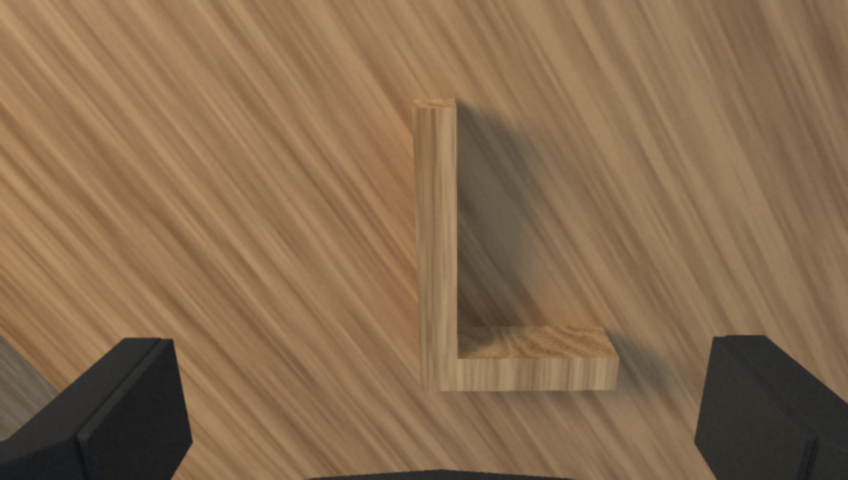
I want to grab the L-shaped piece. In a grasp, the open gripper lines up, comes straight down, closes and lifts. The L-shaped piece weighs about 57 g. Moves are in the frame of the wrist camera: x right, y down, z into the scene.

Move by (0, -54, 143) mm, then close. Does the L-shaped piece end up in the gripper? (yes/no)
yes
